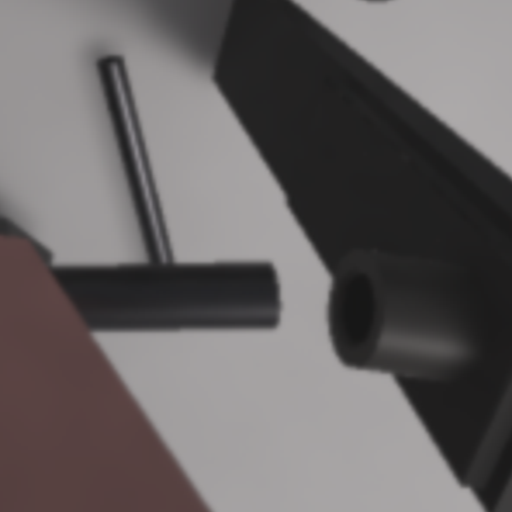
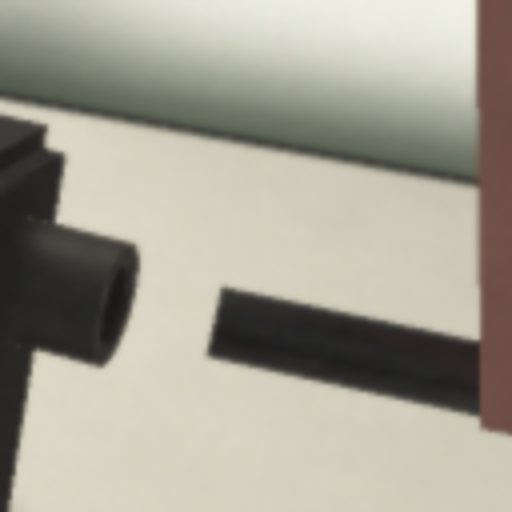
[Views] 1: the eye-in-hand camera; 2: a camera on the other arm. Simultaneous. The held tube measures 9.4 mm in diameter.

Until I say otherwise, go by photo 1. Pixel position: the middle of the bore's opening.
(354, 307)

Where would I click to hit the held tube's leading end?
(271, 295)

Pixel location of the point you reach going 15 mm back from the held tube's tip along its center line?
(164, 296)

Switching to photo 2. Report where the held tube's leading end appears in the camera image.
(213, 321)

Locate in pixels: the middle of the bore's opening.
(116, 305)

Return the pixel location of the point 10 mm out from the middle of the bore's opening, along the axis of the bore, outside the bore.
(190, 324)

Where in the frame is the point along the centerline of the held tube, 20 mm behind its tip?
(371, 355)

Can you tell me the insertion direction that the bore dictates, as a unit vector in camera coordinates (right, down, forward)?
[-0.90, -0.26, 0.35]

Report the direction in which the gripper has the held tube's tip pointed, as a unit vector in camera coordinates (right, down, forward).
[-0.96, -0.22, 0.16]

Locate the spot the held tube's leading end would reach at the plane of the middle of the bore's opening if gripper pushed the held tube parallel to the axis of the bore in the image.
(116, 296)

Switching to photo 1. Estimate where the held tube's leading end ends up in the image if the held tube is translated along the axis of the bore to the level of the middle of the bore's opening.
(360, 308)

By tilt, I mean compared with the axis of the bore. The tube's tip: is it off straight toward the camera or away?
Toward, by 8°.
